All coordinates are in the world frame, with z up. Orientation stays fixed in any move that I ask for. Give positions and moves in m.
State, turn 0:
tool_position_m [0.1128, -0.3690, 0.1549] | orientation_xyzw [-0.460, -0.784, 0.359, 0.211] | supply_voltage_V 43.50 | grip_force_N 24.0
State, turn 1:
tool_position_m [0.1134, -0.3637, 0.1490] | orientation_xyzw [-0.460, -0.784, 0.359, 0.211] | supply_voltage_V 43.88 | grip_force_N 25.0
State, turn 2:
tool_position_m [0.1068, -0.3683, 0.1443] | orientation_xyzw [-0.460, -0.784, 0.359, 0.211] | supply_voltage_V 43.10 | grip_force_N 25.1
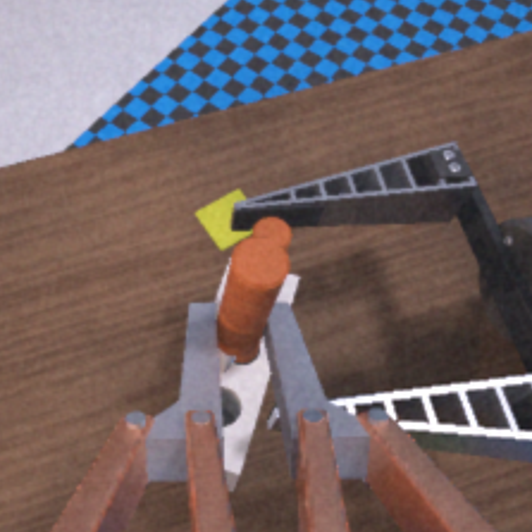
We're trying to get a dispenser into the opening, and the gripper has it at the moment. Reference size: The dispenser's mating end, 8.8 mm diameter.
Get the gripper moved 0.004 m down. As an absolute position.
[0.1068, -0.3683, 0.1403]
